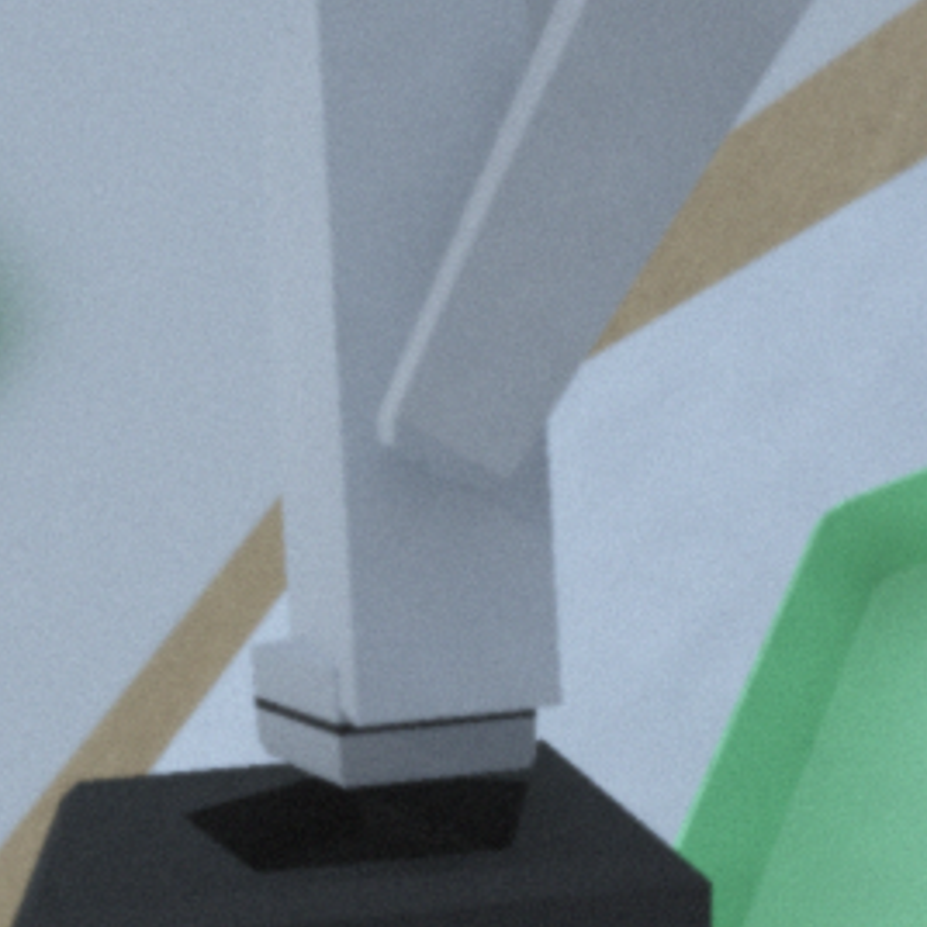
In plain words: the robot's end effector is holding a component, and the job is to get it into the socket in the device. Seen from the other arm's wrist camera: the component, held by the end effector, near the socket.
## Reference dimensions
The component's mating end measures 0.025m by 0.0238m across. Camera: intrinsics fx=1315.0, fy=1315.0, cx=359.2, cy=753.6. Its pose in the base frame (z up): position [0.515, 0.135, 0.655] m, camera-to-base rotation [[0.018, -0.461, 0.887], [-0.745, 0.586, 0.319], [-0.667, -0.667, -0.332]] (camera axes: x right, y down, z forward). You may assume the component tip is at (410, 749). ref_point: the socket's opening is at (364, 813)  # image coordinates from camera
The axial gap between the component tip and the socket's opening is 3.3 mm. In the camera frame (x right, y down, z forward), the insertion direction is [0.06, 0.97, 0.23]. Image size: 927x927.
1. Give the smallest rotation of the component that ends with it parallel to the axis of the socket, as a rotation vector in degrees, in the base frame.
[0, 0, 0]
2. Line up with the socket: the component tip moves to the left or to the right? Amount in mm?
4.2 mm left
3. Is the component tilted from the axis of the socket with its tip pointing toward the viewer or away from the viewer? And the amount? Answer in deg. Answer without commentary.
0 deg
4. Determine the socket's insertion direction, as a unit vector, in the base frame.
[-0.24, 0.60, -0.77]
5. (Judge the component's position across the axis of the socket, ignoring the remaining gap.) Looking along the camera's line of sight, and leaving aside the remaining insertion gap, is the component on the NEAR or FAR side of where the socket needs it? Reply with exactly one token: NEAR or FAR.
FAR
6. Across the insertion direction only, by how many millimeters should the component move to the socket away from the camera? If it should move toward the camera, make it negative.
-7.6 mm
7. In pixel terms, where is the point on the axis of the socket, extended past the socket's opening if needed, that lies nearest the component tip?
(361, 774)
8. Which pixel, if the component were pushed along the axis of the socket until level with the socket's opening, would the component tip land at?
(412, 786)
